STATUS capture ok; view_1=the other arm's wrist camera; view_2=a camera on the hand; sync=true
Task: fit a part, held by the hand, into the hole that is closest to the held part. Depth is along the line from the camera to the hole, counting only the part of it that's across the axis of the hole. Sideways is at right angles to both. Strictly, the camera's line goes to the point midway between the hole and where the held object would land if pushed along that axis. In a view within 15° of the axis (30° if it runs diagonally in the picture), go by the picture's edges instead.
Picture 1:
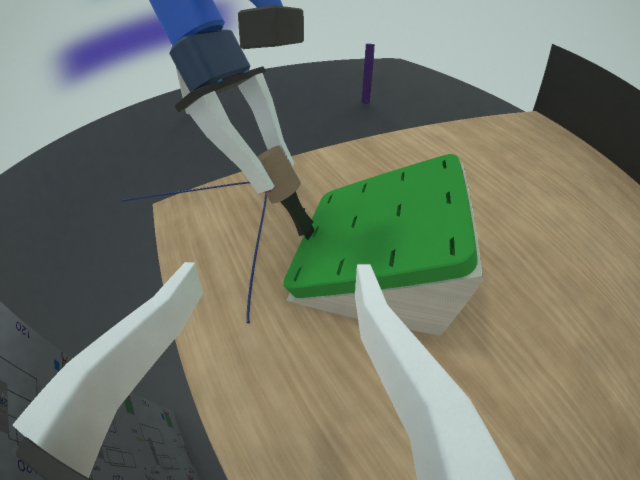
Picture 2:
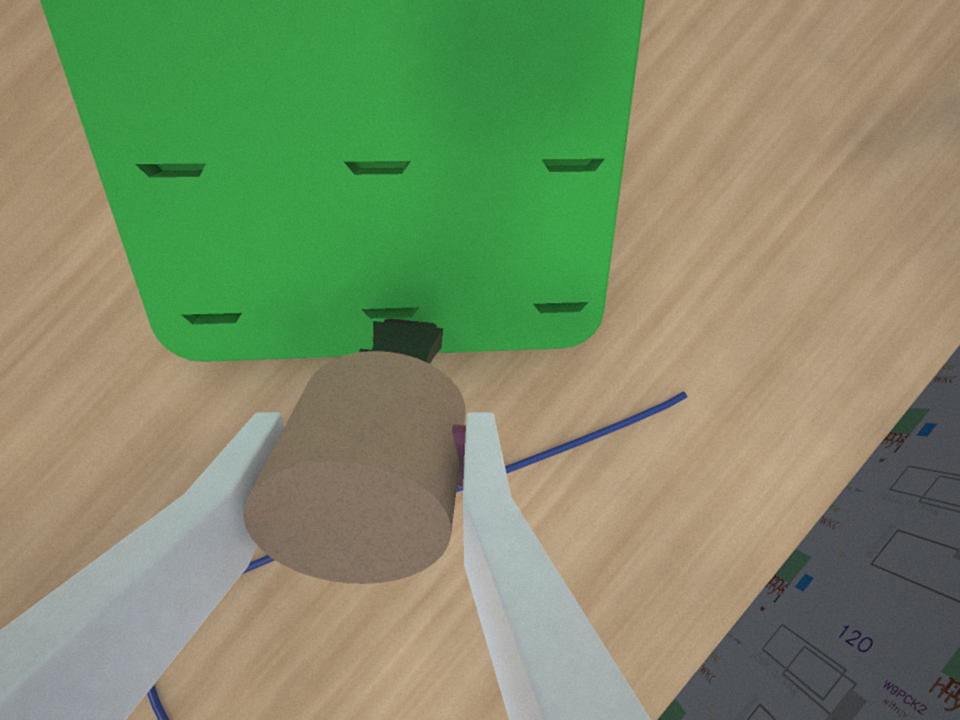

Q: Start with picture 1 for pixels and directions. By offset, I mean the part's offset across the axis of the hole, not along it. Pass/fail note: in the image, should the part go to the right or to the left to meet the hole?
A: To the right

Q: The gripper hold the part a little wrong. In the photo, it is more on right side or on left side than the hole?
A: Left side

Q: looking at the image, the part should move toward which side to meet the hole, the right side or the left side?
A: the right side

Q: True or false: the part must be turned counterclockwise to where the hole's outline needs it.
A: True

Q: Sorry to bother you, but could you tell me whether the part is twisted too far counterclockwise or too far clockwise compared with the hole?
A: Clockwise

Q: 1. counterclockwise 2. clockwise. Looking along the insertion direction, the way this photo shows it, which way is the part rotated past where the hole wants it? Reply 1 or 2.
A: 2

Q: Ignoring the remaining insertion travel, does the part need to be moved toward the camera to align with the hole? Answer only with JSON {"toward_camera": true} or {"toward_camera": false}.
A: {"toward_camera": false}

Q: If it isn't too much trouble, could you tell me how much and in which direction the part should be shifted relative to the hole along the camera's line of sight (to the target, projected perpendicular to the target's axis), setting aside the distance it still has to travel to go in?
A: 2.4 mm away from the camera

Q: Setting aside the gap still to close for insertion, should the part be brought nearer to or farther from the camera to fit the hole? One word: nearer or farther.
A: farther

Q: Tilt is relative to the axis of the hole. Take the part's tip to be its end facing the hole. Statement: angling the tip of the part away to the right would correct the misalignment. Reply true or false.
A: true

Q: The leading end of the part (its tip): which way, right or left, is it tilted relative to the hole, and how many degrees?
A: Left, 7.0°

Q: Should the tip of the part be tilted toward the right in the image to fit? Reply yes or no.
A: yes
